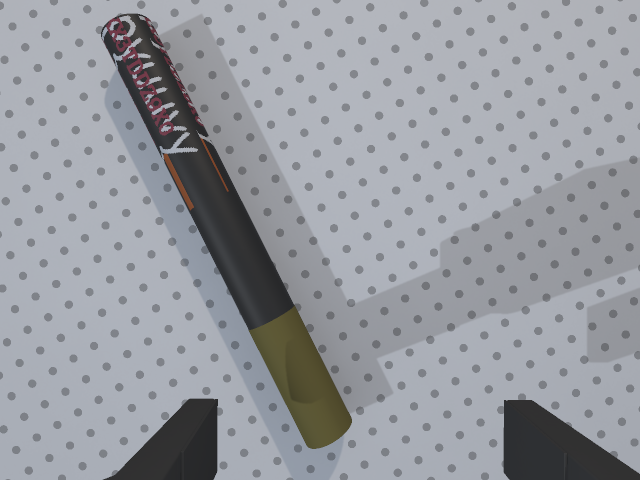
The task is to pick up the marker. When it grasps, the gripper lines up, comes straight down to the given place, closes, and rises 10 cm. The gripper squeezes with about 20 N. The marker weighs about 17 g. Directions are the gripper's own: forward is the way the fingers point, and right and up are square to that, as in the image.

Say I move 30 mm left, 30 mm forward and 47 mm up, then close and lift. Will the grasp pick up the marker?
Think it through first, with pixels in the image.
Open fingertips: (149, 240) and (367, 241)
Their height above the table: 5 mm
Way in: clear.
The fingers overlap it by 11 mm from their tips.
Width at the pads: 24 mm
Once gripped, the pads press on it head-on.
Weight: about 17 g
Center of mass: (229, 232), 3 mm horizontally from the middle of where it's gripped
The pads can hold that.
Answer: Yes.

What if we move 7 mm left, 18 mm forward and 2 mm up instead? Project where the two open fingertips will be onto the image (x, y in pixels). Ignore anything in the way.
(209, 397) and (450, 398)

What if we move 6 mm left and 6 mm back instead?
(183, 447) and (488, 449)
